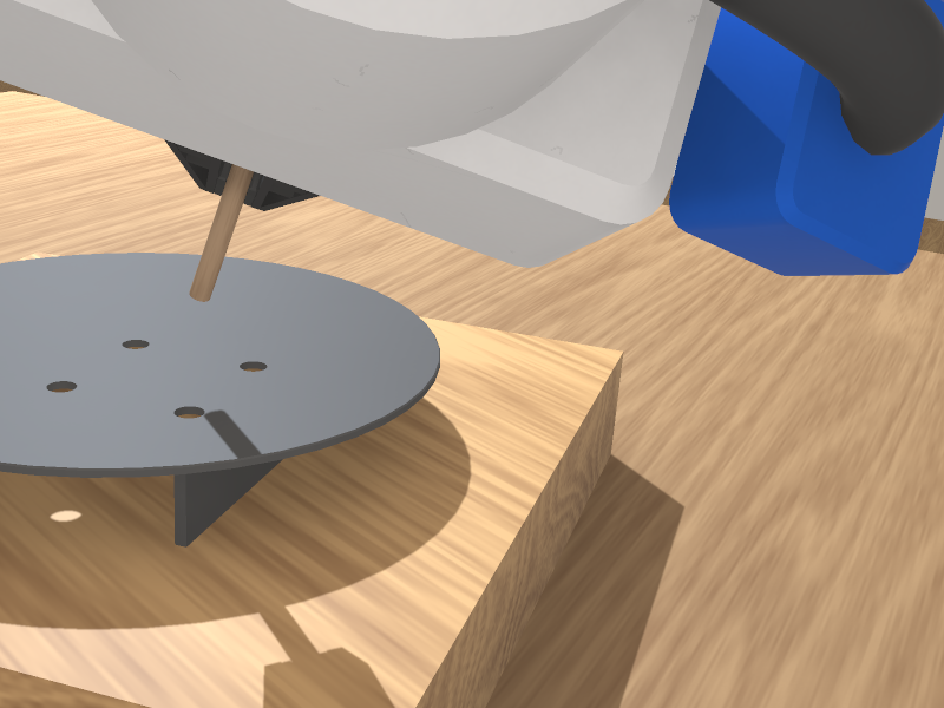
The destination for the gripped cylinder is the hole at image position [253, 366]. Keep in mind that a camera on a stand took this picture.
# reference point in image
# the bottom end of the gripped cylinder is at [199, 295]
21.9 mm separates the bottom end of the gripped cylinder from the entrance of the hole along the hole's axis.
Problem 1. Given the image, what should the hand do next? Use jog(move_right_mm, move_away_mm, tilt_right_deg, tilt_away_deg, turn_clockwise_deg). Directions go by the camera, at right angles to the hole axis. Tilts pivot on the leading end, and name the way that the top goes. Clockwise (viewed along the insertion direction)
jog(14.0, 5.8, -16, 13, 0)

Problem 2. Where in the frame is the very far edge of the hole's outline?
[253, 361]

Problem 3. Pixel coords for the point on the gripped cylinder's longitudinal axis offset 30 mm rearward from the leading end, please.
[233, 196]

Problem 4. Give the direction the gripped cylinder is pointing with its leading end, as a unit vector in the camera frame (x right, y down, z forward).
[-0.38, 0.79, 0.47]
